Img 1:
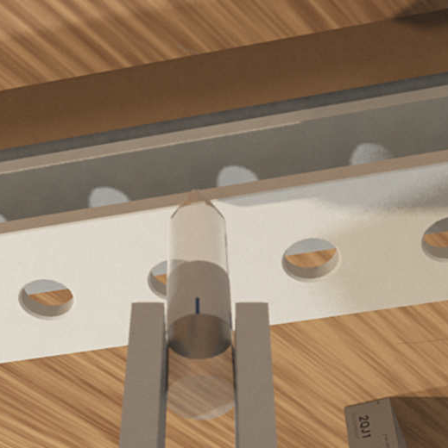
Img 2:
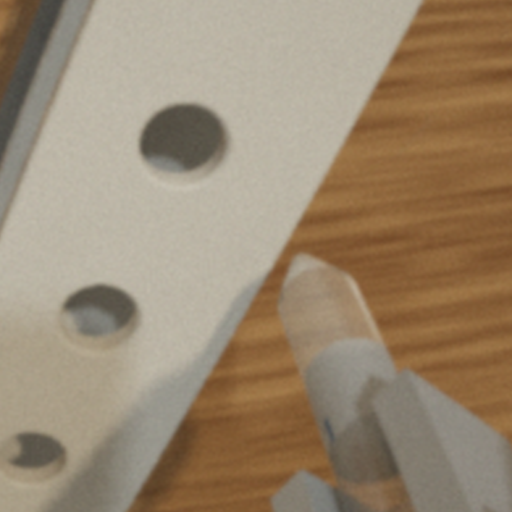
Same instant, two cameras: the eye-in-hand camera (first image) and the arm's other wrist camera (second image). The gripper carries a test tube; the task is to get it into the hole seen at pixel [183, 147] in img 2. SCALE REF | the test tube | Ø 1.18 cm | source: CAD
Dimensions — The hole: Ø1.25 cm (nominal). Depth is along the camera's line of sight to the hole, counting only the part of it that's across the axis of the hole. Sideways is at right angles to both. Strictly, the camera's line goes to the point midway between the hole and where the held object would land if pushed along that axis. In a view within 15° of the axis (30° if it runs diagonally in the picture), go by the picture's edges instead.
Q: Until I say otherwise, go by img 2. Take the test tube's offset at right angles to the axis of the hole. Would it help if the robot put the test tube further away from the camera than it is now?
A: No

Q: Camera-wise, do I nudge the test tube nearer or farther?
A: nearer

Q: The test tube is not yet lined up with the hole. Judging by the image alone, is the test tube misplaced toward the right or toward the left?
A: Toward the right

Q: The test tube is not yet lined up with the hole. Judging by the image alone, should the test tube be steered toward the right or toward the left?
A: Toward the left
